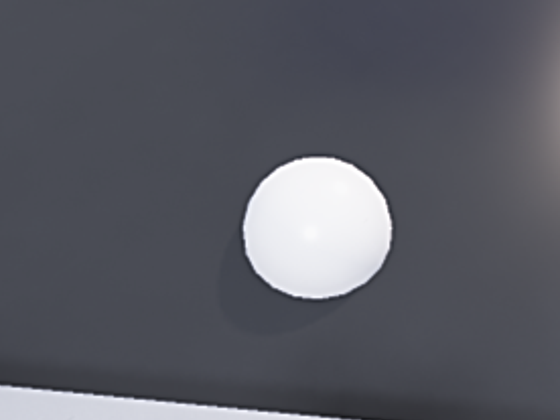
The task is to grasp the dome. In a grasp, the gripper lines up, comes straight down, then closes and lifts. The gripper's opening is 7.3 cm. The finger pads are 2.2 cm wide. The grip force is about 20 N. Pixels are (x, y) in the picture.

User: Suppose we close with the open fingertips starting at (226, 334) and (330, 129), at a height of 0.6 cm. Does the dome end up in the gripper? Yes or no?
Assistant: Yes
